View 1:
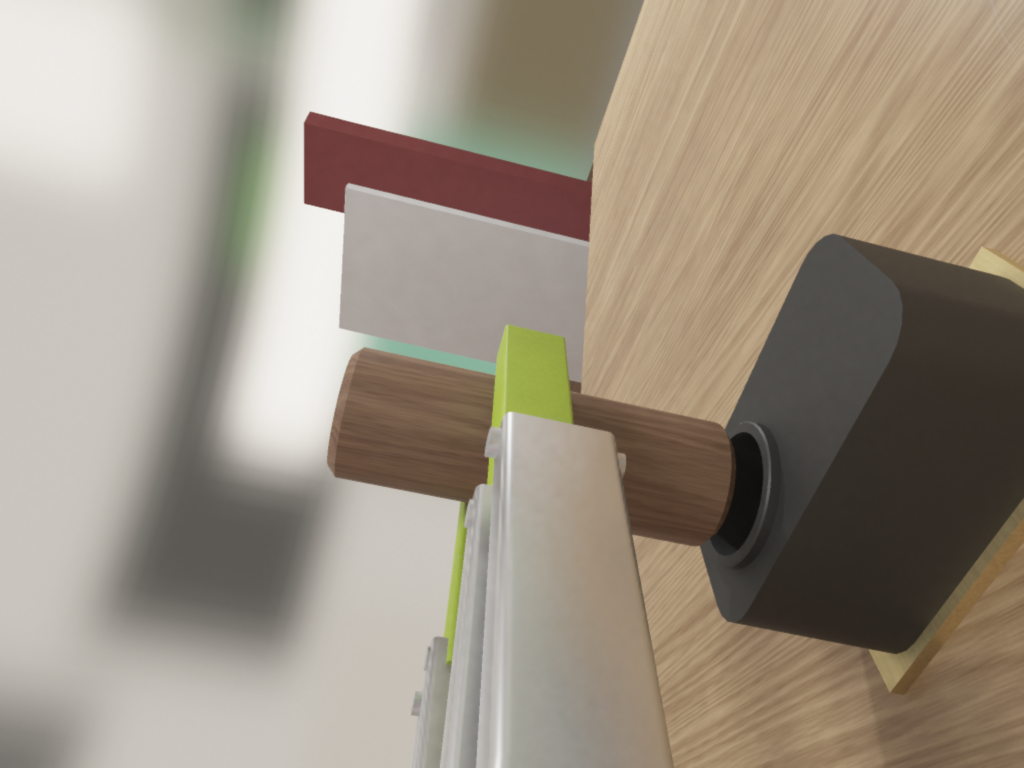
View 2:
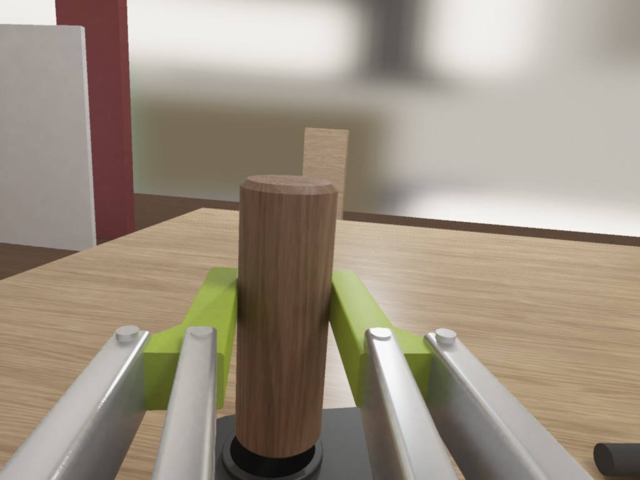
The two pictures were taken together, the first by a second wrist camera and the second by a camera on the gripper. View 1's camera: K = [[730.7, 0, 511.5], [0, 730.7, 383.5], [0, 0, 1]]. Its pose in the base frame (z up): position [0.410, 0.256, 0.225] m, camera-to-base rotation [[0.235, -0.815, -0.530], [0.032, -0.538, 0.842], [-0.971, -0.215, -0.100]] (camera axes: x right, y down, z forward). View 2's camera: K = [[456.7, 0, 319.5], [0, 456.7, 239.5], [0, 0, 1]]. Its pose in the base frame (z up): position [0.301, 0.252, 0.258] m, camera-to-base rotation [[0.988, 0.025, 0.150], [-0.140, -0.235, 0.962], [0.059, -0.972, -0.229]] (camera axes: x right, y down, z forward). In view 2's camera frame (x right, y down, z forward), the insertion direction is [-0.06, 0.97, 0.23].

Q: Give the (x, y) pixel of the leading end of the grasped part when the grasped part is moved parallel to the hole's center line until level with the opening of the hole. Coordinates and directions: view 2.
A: (277, 448)

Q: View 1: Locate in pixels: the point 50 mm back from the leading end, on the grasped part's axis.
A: (500, 442)

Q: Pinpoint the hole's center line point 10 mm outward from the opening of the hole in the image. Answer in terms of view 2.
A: (274, 421)

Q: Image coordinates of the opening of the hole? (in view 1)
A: (732, 492)

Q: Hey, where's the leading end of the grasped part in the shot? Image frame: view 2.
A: (278, 432)

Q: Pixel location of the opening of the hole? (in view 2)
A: (273, 446)

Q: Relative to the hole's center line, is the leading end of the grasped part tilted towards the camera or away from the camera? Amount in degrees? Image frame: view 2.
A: Away, 0.9 deg

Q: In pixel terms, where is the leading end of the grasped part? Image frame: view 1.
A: (710, 485)

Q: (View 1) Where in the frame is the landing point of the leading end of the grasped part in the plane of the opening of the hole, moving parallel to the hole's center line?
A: (736, 490)

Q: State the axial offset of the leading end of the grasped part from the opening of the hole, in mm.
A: 6 mm

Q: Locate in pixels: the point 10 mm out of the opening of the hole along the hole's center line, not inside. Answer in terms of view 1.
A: (692, 484)

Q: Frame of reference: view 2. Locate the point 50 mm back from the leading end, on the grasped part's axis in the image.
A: (284, 293)
